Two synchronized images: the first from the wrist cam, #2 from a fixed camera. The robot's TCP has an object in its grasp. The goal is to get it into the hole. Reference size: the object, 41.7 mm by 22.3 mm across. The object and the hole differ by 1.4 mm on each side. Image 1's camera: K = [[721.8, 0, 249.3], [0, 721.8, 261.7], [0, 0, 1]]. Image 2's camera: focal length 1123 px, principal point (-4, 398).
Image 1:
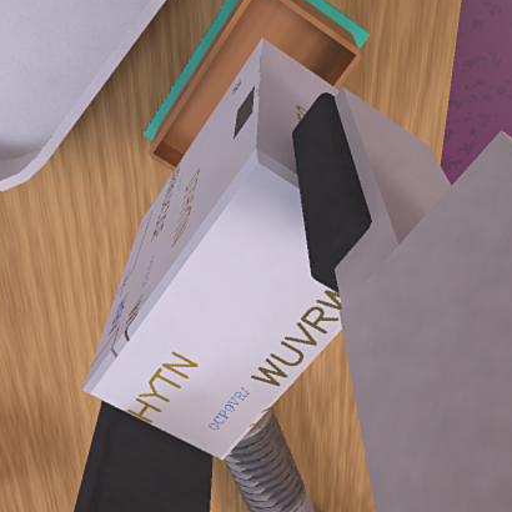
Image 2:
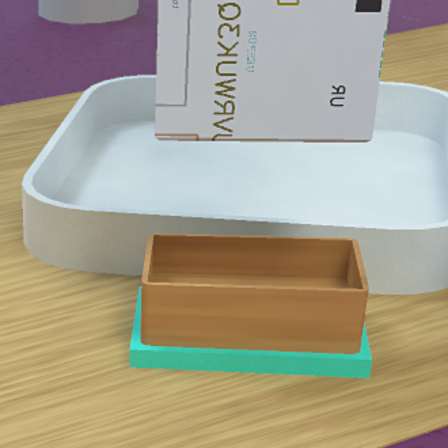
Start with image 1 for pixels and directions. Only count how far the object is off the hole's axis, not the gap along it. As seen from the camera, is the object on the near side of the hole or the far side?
far

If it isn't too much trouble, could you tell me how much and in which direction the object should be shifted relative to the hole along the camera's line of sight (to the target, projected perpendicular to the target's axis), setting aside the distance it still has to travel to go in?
1.1 mm toward the camera

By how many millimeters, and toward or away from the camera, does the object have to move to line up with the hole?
1.1 mm toward the camera.

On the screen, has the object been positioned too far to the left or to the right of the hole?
It has been positioned too far to the right.

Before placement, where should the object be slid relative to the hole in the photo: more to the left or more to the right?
It should be slid more to the left.
